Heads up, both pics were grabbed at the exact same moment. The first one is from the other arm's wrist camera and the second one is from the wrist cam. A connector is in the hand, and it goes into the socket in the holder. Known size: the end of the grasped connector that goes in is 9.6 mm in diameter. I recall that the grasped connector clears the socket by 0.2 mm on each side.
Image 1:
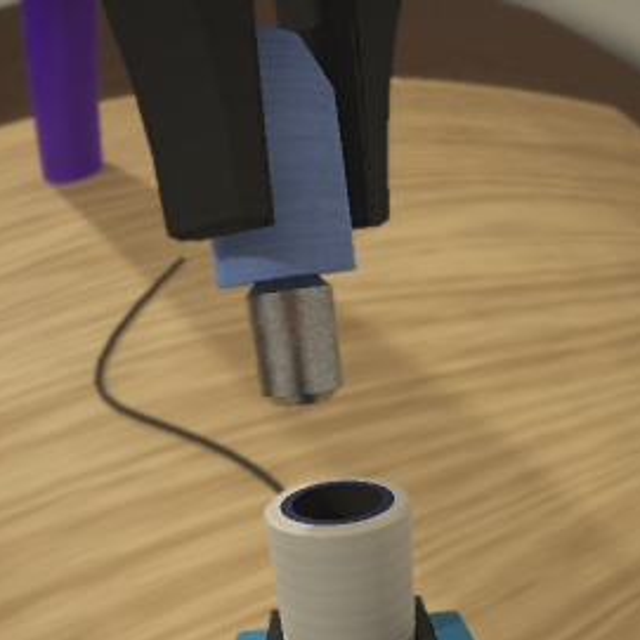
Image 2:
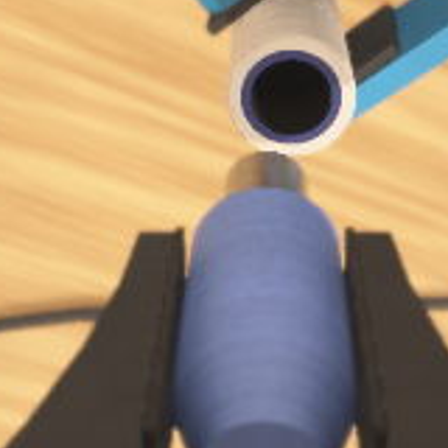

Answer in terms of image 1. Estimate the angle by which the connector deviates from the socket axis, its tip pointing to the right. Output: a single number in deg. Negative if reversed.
1.7

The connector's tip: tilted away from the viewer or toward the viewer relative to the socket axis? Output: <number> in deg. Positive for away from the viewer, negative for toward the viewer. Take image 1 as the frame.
-1.9

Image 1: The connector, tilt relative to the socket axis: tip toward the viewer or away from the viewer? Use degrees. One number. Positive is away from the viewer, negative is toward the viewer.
-1.9

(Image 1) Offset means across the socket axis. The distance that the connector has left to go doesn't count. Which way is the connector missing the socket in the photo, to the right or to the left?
It's missing it to the left.

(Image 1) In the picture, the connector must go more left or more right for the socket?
More right

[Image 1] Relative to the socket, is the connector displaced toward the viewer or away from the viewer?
Away from the viewer

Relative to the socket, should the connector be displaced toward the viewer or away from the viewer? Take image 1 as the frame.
Toward the viewer
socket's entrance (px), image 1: (337, 501)
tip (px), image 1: (303, 400)
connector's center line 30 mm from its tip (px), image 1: (268, 140)
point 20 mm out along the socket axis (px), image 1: (319, 316)
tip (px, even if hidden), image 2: (266, 182)
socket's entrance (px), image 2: (291, 97)
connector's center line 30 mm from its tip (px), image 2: (264, 362)
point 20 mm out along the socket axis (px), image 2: (296, 173)
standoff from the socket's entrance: 10.2 mm
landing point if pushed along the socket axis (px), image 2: (266, 143)
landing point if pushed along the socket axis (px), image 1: (312, 484)
